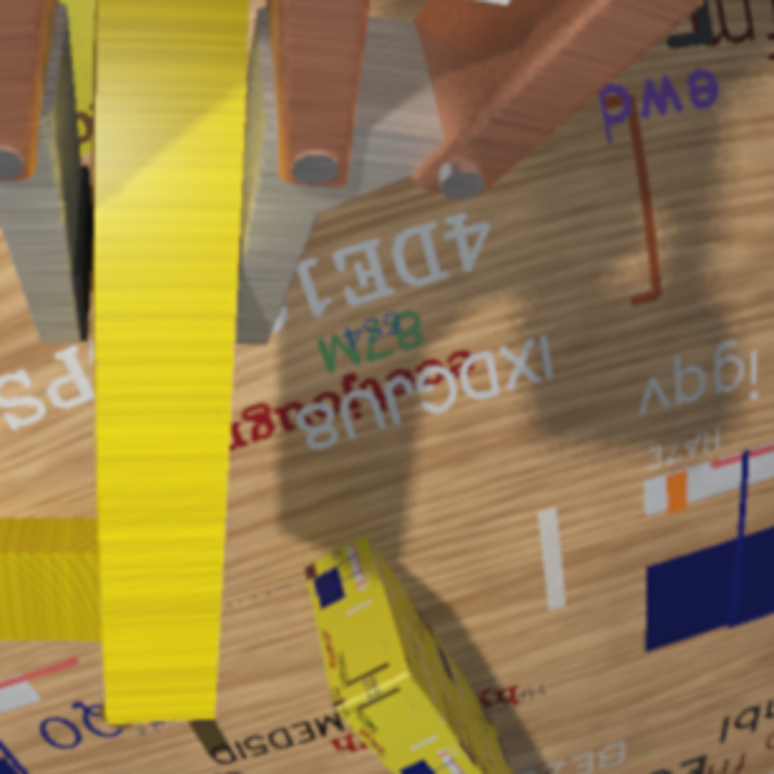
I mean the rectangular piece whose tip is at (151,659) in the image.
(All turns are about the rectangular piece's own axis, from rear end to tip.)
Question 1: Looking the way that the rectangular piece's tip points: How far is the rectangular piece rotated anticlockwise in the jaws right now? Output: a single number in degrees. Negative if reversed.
5
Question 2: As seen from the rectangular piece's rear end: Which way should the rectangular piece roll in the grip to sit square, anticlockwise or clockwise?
clockwise
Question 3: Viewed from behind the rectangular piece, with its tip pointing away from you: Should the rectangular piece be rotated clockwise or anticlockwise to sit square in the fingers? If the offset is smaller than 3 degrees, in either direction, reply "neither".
clockwise
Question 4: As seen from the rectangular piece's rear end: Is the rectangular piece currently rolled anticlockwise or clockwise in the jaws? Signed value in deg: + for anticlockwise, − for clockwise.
5
